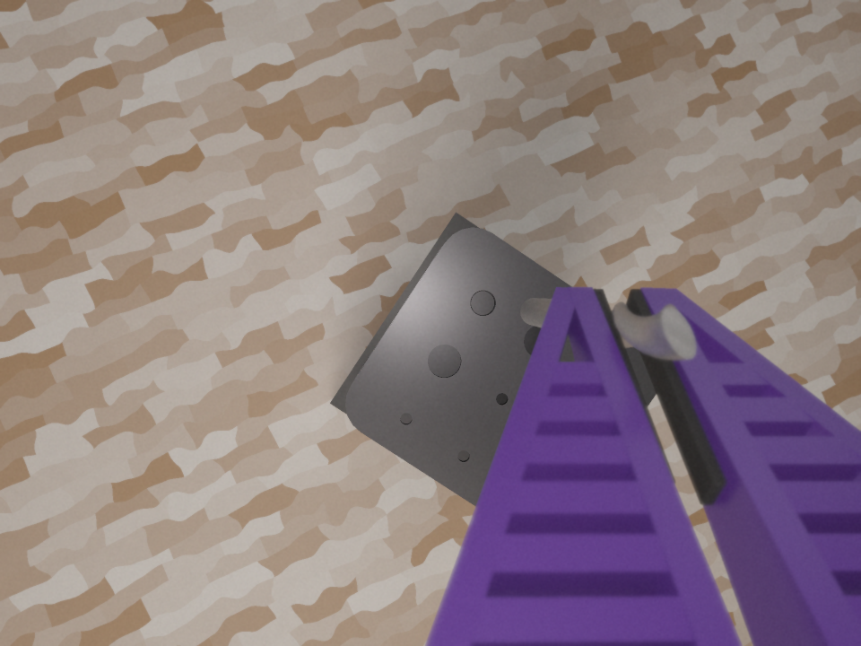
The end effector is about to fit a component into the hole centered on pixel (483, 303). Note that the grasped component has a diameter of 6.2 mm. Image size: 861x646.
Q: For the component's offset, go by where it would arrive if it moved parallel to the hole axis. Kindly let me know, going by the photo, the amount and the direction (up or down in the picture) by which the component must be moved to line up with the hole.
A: Up, 1.3 mm
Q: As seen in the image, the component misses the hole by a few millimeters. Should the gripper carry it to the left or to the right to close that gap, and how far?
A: To the left, 7.0 mm
